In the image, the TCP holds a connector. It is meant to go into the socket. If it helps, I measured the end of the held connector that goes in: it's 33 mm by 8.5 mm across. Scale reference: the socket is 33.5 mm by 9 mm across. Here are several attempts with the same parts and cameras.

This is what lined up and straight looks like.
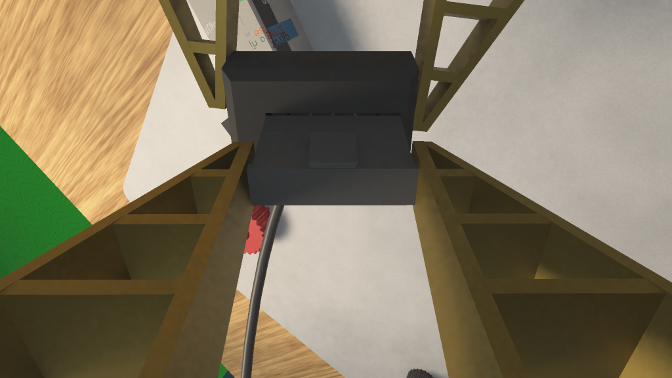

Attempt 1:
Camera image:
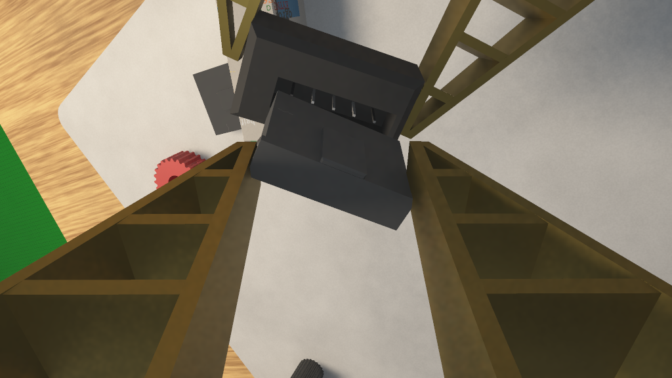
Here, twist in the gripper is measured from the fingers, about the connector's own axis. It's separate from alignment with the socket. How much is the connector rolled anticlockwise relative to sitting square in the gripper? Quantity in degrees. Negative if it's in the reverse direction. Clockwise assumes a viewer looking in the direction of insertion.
-24
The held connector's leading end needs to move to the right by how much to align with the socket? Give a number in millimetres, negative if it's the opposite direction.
0.0
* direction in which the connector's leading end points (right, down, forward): [0.00, -0.57, 0.82]

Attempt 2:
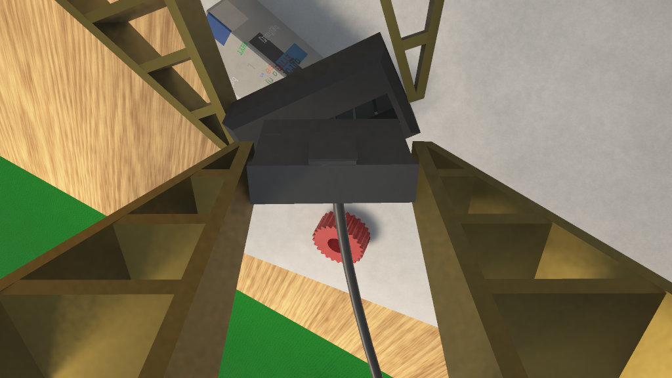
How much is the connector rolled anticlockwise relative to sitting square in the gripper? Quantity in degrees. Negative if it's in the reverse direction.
0
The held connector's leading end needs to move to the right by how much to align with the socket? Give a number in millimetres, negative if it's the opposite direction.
1.0
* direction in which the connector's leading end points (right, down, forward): [-0.02, -0.50, 0.87]
